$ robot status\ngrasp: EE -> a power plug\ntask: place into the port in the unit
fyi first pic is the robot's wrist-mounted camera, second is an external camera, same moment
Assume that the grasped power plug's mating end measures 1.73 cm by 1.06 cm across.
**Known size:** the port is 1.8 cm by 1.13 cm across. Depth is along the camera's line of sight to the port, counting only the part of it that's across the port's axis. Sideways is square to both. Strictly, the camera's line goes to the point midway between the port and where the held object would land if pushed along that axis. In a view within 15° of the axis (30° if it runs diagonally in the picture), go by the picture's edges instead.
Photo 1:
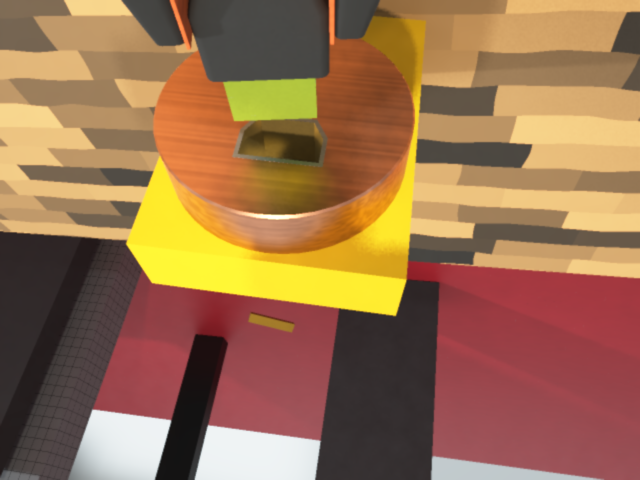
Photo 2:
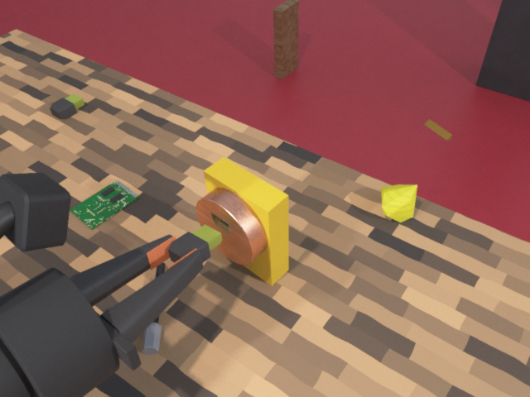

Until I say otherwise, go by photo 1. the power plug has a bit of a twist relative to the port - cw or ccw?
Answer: ccw
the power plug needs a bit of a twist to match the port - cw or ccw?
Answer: cw
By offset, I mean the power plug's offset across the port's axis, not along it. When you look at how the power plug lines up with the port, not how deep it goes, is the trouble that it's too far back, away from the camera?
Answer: Yes
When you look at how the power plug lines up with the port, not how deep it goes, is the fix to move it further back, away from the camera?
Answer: No
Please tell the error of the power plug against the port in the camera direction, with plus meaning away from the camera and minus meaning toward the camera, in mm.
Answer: +3.6 mm
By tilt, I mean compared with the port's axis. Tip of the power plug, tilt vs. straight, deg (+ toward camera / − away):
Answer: -7°
